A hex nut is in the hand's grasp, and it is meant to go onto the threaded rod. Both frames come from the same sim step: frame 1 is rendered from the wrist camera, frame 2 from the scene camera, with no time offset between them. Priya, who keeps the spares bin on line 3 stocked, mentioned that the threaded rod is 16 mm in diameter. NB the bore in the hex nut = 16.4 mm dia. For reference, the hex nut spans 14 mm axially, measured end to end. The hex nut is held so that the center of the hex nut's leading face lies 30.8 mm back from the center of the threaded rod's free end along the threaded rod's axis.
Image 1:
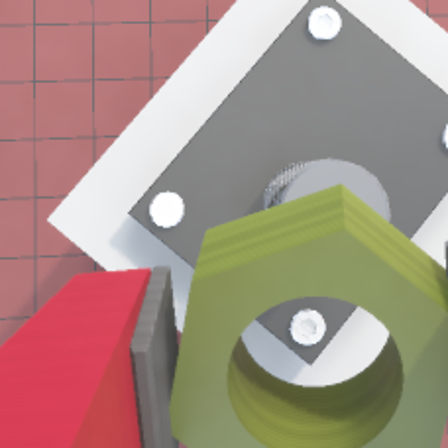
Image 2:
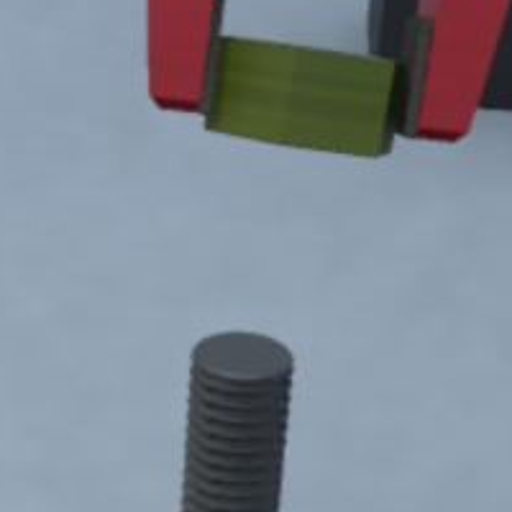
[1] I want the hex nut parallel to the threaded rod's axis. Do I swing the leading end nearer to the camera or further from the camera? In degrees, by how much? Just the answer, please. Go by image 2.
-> 17° further

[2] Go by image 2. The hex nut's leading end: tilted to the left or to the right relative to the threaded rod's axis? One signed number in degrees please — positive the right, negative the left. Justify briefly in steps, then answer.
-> Leading end at (298, 142)
10 mm back along its center line: (310, 74)
If it were straight, that would be at (304, 77)
The difference has a component of 5.6 px to the right
At about 6.93 px/mm, that's 5.6 / 6.93 = 0.8 mm
Its back end leans asin(0.8 / 10) = 5° that way, so its leading end points to the left
=> -5

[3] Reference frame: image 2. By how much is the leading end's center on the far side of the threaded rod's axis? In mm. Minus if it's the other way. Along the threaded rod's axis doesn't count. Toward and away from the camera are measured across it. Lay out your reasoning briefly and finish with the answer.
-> Leading end at (298, 142), threaded rod at (243, 352)
Gap along the axis ≈ 30.8 mm
Pushed straight on, it lands at (280, 330)
Its miss has a component of 25.5 px further from the camera
Scale that way ≈ 2.88 px/mm
Offset = 25.5 / 2.88 = 8.9 mm
=> +8.9

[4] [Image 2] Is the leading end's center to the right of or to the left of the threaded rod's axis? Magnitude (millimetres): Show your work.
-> Leading end at (298, 142), threaded rod at (243, 352)
Gap along the axis ≈ 30.8 mm
Pushed straight on, it lands at (280, 330)
Its miss has a component of 35.1 px to the right
Scale that way ≈ 6.59 px/mm
Offset = 35.1 / 6.59 = 5.3 mm
=> 5.3 mm right

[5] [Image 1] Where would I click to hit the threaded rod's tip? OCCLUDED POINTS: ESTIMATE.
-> (334, 216)

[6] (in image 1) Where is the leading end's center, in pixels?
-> (315, 314)

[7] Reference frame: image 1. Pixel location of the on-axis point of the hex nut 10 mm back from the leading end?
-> (315, 360)

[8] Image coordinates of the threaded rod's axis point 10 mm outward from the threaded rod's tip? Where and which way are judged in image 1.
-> (342, 219)

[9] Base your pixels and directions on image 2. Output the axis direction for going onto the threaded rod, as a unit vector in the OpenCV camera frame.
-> [-0.03, 0.87, 0.49]

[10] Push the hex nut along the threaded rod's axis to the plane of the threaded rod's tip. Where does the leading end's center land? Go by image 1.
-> (296, 283)
